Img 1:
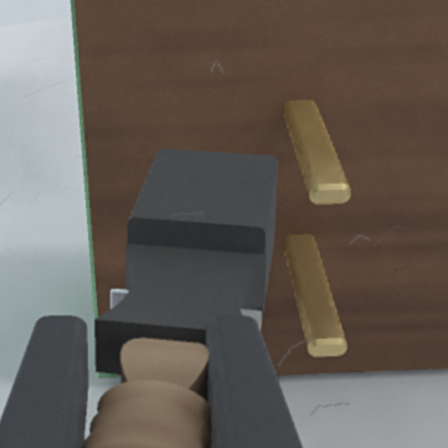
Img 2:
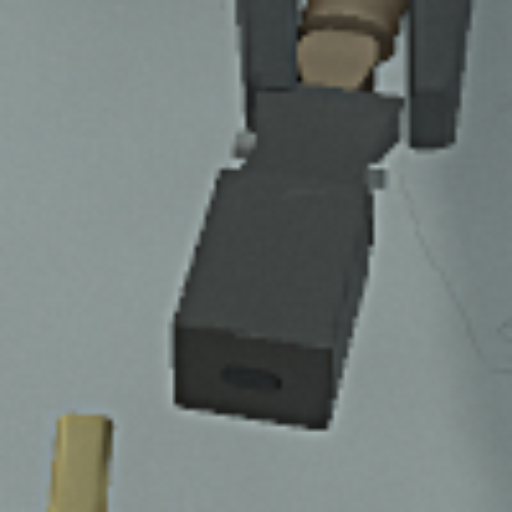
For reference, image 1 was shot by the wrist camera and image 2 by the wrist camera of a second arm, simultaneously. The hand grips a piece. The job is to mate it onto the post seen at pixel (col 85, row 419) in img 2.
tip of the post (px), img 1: (330, 195)
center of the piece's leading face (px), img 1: (216, 197)
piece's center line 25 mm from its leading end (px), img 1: (190, 290)
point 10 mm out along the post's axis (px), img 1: (342, 228)
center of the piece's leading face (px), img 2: (251, 379)
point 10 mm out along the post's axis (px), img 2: (93, 341)
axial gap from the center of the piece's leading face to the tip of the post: 4.2 mm
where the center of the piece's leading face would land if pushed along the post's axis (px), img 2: (249, 413)
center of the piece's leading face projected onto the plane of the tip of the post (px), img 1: (214, 184)
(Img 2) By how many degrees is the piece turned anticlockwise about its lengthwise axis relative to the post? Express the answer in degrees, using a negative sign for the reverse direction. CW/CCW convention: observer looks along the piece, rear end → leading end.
-3
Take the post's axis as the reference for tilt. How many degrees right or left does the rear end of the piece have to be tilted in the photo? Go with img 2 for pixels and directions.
10° left.
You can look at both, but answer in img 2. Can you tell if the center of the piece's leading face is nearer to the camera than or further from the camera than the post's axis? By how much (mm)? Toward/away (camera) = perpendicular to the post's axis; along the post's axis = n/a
nearer, 2.9 mm
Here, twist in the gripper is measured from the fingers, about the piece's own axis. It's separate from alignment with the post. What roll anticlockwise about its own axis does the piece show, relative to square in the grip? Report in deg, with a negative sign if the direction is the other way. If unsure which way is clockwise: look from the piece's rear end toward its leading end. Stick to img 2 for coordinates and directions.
0
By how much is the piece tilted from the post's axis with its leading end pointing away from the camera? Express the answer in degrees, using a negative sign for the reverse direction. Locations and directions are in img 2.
1
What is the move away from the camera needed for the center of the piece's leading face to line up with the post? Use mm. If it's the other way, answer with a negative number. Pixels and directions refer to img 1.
5.8
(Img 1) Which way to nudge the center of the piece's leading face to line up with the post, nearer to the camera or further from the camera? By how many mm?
further, 5.8 mm
